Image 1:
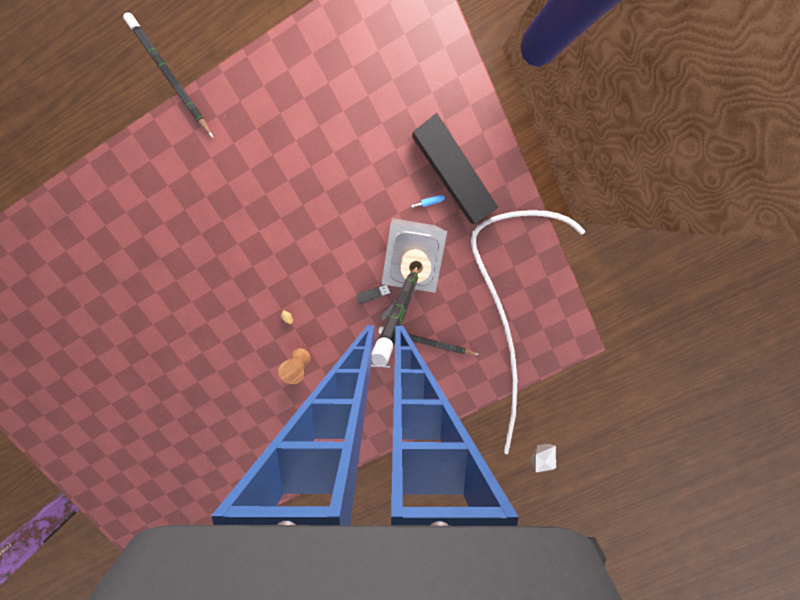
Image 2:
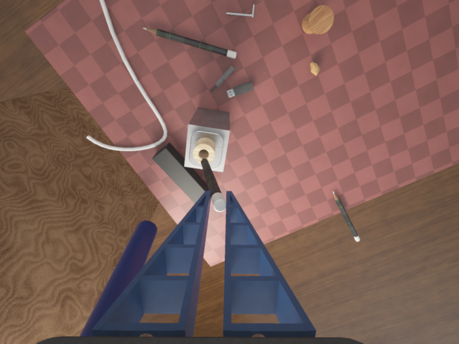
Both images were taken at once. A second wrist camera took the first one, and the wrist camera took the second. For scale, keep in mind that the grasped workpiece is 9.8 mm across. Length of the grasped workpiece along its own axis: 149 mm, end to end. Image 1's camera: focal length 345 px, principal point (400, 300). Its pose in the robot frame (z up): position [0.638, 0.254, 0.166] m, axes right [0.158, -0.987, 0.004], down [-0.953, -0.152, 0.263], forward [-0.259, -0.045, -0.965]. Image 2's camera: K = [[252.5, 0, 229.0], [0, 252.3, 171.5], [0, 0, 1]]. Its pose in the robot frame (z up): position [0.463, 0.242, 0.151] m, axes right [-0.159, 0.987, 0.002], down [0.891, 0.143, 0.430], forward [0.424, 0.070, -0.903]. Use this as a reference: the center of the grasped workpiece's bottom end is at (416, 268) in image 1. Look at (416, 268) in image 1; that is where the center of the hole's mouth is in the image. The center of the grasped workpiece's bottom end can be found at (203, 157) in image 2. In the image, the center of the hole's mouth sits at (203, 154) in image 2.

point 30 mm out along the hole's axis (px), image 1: (417, 274)
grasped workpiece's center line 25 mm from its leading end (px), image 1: (412, 277)
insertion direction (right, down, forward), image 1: [0.00, -0.26, 0.96]
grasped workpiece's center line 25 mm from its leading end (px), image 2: (204, 162)
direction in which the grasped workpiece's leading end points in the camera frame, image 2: [-0.18, -0.28, 0.94]
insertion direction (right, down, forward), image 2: [0.00, -0.43, 0.90]
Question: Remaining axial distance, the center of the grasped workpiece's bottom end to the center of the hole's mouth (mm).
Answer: Can't tell exactly from this far: probably 0 to 33 mm. A closer look would help.
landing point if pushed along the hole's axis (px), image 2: (203, 155)
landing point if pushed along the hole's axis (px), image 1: (416, 266)
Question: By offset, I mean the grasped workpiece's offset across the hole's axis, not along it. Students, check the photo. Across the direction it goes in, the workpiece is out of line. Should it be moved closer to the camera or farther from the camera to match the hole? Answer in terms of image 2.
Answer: Closer
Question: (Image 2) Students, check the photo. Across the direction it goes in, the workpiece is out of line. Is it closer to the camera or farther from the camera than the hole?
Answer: Farther
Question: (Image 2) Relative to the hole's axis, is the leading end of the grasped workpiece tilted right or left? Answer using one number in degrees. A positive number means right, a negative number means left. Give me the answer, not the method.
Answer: -8
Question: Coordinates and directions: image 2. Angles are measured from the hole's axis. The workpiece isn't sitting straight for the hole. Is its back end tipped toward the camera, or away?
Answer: Toward
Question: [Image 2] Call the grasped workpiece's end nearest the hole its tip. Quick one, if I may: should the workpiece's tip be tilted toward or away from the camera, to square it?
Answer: Toward
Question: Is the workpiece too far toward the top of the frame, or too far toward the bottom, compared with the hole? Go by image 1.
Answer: Too far toward the top
